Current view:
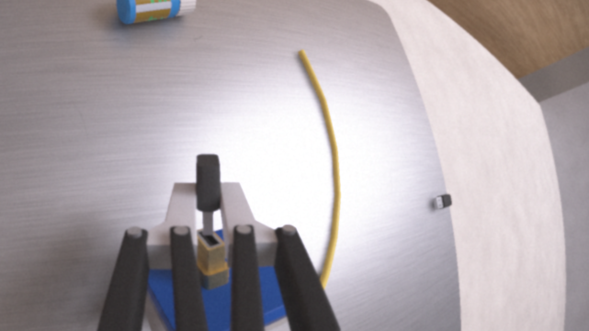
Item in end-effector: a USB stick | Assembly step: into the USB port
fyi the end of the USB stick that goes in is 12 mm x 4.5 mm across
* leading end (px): (207, 227)
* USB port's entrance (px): (208, 237)
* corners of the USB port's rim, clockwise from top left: (197, 232), (207, 229), (220, 243), (210, 246)
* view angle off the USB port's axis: 54.1°
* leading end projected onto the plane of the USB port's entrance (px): (207, 241)

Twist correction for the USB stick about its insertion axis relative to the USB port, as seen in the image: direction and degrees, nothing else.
counterclockwise 25.0°

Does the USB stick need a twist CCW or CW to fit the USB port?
It needs a 25.0° twist CCW.

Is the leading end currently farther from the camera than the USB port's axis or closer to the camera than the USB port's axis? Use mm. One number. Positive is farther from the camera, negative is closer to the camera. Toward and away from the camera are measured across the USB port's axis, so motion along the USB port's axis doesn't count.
-3.0

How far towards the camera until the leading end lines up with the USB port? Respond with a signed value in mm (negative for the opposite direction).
-3.0
